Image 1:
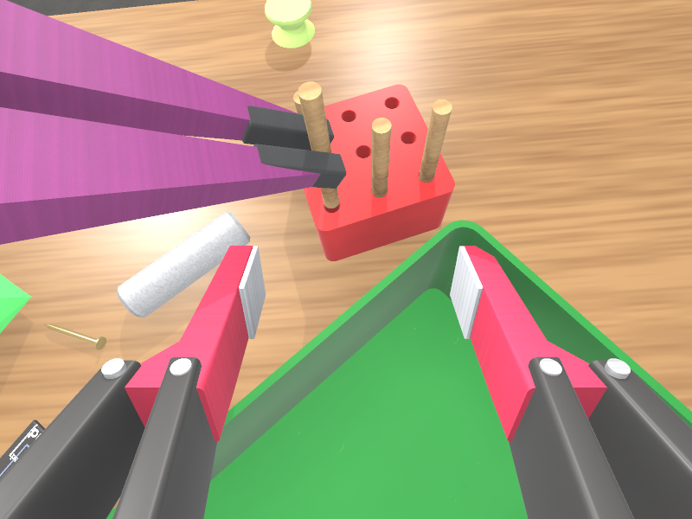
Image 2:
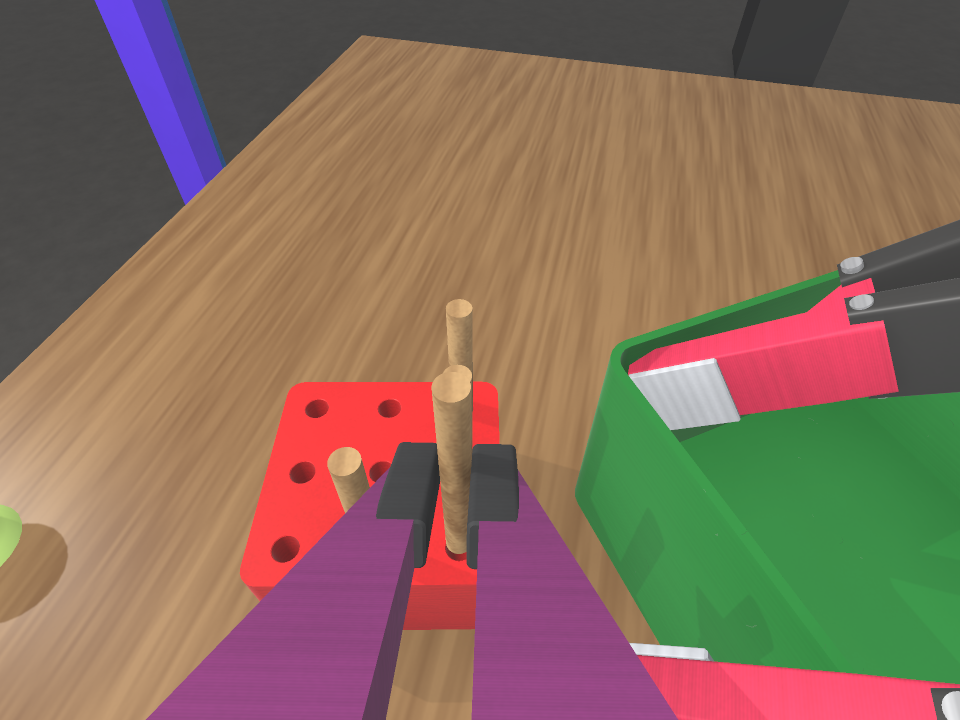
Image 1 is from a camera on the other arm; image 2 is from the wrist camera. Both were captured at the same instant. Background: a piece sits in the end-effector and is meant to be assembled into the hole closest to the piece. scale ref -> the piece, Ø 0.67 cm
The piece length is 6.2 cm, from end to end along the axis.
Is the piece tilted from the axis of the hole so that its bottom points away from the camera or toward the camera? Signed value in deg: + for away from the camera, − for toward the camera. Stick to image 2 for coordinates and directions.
0
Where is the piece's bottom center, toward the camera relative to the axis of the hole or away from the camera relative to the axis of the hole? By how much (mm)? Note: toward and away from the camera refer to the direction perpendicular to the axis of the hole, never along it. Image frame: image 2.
0.1 mm away
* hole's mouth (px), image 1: (332, 205)
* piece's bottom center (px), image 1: (331, 201)
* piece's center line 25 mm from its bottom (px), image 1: (324, 167)
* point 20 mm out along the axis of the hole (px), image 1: (326, 180)
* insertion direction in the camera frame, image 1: [0.06, 0.36, 0.93]
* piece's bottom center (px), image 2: (459, 540)
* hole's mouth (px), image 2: (459, 547)
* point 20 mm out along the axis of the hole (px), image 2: (457, 511)
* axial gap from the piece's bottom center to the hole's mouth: 3.4 mm
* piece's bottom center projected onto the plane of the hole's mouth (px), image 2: (459, 546)
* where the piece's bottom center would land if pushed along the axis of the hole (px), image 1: (332, 205)
